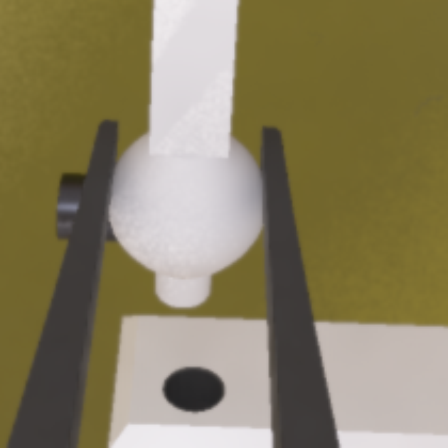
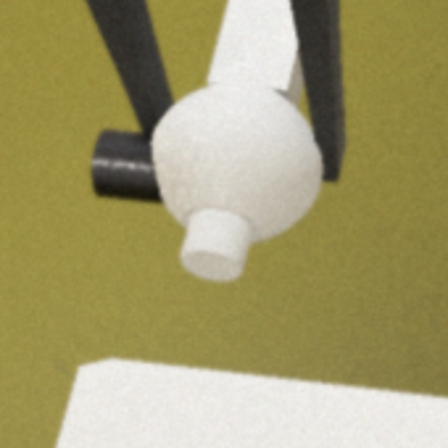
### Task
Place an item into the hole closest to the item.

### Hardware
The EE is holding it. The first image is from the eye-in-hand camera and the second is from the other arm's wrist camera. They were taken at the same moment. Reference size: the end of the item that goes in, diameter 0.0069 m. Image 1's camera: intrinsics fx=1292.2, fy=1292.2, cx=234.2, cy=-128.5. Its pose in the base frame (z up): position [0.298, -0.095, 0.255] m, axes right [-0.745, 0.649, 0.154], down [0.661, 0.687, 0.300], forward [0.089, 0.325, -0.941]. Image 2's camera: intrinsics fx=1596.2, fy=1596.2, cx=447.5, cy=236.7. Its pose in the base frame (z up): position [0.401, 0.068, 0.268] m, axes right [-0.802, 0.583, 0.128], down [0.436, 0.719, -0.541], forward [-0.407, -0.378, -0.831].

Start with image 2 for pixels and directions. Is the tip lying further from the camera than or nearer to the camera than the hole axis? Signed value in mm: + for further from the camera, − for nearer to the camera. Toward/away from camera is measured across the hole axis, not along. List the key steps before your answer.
Image 2: tip at [211, 265], hole at [198, 395]
Image 1: tip at [182, 290], hole at [193, 388]
Let g be the gap along the axis, d the offset away from image 2's camera, and s the offset to the right in image 2
s ≈ -2.0 mm
In image 2 it looks 14.1 mm out along the axis: 0.92 g - 0.39 d = 14.1
In image 1 it looks 11.4 mm out along the axis: 0.74 g + 0.65 d + 0.18 s = 11.4
Solving: g = 15.5 mm, d = 0.4 mm
Answer: 0.4
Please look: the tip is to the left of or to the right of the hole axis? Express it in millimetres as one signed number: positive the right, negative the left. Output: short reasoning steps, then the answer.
Tip at [211, 265], hole at [198, 395]
Gap along the axis ≈ 15.5 mm
Pushed straight in, it lands at [179, 393]
Its miss has a component of 19.1 px to the left
Scale that way ≈ 9.62 px/mm
Offset = 19.1 / 9.62 = 2.0 mm
Answer: -2.0
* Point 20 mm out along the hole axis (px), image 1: [200, 260]
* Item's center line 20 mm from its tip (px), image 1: [189, 152]
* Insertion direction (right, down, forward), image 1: [-0.05, 0.93, 0.35]
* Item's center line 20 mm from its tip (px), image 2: [248, 117]
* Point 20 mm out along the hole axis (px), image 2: [238, 233]
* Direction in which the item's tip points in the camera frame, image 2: [-0.14, 0.85, -0.51]
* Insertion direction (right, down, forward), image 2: [-0.14, 0.85, -0.51]
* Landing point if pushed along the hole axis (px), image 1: [178, 388]
